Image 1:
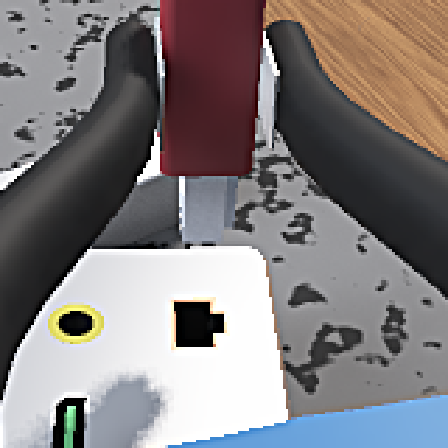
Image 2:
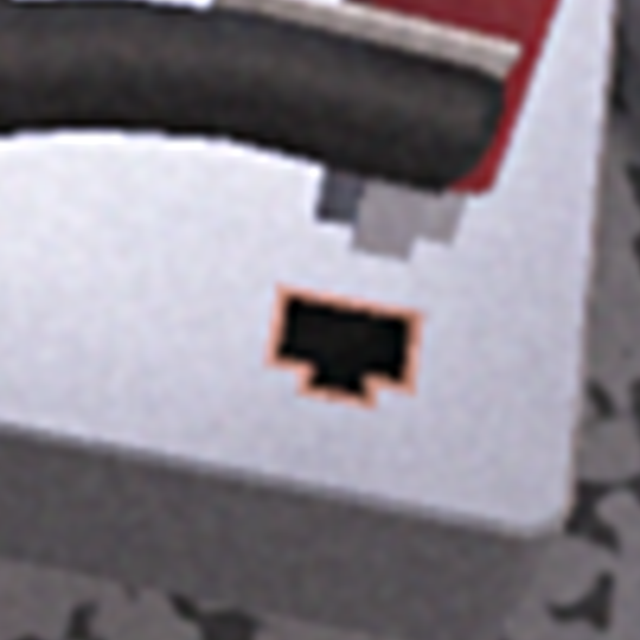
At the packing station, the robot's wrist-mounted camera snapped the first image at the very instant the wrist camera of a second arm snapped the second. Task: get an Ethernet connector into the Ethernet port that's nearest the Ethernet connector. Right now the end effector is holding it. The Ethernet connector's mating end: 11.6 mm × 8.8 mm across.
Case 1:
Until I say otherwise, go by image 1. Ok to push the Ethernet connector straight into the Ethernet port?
Yes. It's lined up and straight, so slide it straight in.
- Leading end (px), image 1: (199, 220)
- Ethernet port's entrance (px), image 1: (193, 323)
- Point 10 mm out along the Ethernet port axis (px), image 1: (196, 286)
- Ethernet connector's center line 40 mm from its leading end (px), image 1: (210, 17)
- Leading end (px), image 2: (386, 201)
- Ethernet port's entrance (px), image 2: (344, 338)
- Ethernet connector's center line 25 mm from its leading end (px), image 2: (431, 42)
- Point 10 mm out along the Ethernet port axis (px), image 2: (358, 289)
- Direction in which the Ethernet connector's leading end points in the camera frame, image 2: [0.03, 0.55, 0.84]
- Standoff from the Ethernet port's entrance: 26.2 mm
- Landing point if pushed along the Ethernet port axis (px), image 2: (346, 338)
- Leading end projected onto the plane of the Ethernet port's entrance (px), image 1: (193, 323)
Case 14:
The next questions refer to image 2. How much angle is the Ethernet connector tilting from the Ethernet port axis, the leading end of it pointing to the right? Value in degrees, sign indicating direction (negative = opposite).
0
